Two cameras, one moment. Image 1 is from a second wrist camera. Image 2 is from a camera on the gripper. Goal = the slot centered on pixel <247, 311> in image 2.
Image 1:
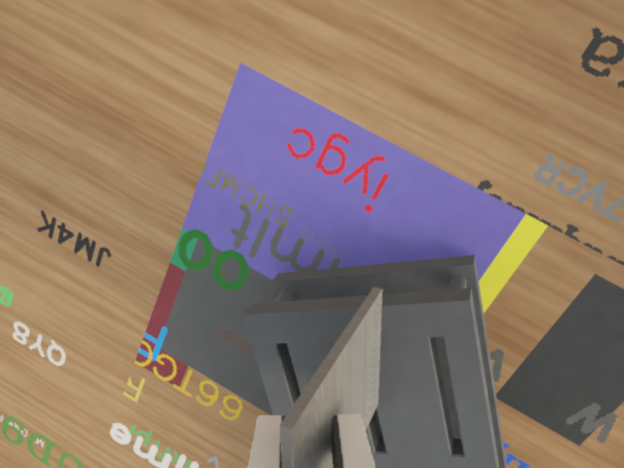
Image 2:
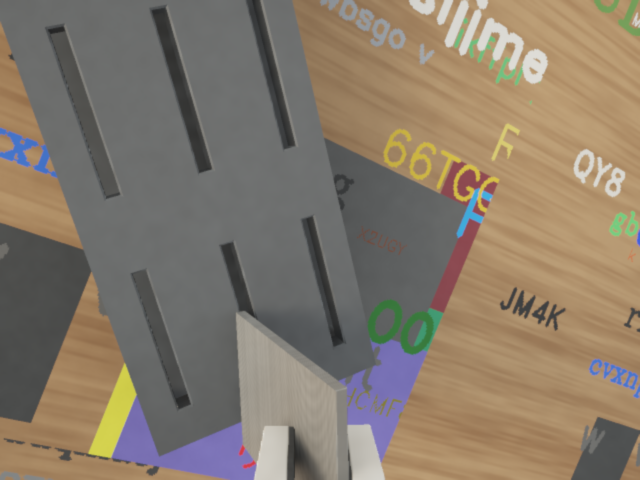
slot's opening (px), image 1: x=367, y=399
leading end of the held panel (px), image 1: x=376, y=347
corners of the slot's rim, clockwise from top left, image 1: x=348, y=341, x=360, y=340, x=386, y=453, x=375, y=452
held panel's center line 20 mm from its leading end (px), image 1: x=353, y=388
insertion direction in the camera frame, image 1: [0.30, -0.36, 0.88]
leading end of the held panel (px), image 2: x=243, y=378
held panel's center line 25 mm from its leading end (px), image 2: x=276, y=413
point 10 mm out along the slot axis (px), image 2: x=256, y=322
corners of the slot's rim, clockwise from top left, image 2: x=221, y=246, x=233, y=242, x=271, y=373, x=259, y=377
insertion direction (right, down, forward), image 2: [-0.36, -0.17, 0.92]
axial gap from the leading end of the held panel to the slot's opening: 0.8 mm
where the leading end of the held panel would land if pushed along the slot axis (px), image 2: x=242, y=377
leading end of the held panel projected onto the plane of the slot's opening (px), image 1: x=376, y=346
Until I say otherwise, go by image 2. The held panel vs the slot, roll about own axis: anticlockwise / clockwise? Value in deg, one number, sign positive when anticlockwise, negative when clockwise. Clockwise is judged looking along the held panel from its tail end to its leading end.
-13
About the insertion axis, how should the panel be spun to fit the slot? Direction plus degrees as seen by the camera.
CCW 13°
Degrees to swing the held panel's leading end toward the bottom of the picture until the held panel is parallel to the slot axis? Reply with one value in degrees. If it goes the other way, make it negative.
-2
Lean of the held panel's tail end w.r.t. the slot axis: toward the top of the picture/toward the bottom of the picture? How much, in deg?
2° up
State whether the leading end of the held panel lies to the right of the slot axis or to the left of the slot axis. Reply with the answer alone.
left
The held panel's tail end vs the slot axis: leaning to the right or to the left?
right
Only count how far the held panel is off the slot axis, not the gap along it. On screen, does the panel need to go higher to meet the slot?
Yes
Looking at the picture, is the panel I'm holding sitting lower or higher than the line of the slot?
lower
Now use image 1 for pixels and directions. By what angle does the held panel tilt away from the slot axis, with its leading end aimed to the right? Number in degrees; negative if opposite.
5
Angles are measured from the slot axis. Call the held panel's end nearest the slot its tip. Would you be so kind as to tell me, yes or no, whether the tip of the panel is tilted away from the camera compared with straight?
No
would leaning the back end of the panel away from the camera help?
no
